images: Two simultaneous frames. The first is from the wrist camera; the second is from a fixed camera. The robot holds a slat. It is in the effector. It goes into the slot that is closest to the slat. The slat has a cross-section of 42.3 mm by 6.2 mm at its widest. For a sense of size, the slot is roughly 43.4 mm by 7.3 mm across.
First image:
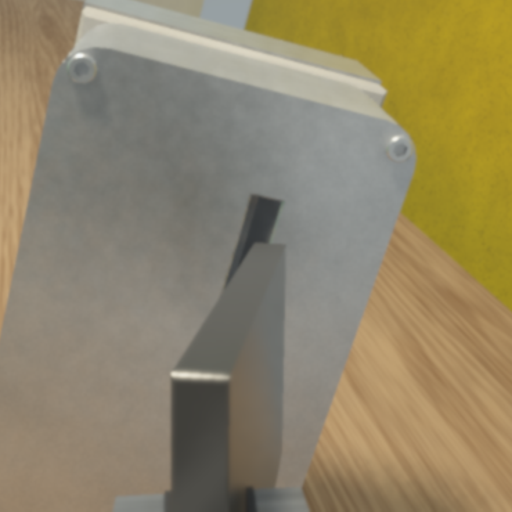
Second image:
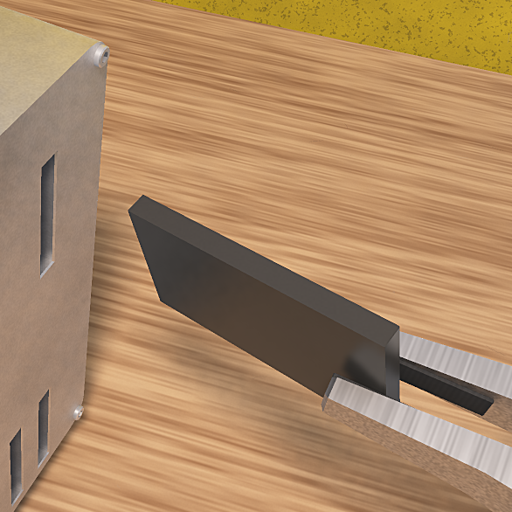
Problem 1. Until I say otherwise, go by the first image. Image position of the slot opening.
(242, 282)
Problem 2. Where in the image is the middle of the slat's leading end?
(268, 348)
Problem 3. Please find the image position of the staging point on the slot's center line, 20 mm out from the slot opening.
(249, 324)
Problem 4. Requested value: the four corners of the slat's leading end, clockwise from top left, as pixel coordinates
(254, 242), (286, 243), (282, 451), (251, 448)
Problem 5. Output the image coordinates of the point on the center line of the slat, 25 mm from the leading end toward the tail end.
(253, 395)
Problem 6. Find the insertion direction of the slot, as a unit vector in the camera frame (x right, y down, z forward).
[-0.09, -0.32, 0.94]
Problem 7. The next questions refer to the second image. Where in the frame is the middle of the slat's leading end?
(151, 250)
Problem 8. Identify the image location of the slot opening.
(48, 218)
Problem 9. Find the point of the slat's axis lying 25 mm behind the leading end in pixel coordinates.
(223, 290)
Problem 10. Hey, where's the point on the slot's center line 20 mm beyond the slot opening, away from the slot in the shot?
(109, 244)
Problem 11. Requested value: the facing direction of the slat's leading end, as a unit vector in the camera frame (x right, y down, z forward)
[-0.72, -0.40, 0.57]
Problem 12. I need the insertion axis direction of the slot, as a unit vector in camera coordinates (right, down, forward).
[-0.87, -0.37, 0.31]
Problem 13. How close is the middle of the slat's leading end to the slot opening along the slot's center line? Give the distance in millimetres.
31.7 mm
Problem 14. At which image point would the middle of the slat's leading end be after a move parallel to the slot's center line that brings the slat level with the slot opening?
(53, 208)
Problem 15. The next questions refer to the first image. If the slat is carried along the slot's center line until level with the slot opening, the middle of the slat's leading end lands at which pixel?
(254, 278)
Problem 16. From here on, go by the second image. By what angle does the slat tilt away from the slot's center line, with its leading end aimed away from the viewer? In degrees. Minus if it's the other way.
+17
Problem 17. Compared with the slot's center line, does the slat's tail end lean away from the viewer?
No
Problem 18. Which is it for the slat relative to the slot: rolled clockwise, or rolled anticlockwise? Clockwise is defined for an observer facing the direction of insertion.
Anticlockwise
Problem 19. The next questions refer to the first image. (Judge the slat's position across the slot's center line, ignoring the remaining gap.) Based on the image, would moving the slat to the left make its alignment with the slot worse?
No
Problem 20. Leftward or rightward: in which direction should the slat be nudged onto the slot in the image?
Leftward
